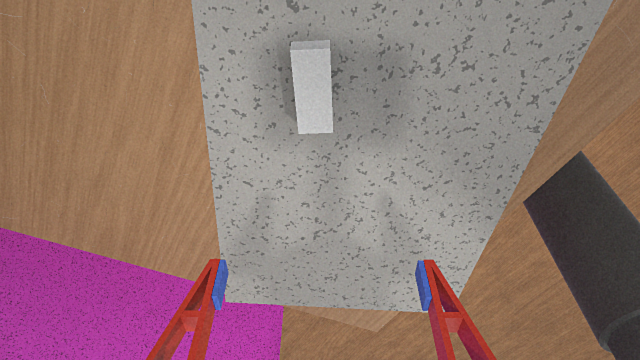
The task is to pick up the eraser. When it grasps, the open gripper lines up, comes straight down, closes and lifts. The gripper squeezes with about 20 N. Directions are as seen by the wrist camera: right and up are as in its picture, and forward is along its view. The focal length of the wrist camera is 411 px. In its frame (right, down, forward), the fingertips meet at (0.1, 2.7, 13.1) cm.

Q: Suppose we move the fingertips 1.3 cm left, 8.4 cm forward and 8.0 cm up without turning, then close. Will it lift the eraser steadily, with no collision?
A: No.

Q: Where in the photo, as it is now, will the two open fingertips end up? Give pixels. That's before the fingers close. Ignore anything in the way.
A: (238, 80) and (352, 80)

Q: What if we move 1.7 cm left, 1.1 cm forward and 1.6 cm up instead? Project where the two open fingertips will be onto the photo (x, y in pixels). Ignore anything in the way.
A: (184, 214) and (357, 214)

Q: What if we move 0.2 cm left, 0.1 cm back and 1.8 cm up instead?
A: (218, 210) and (409, 210)
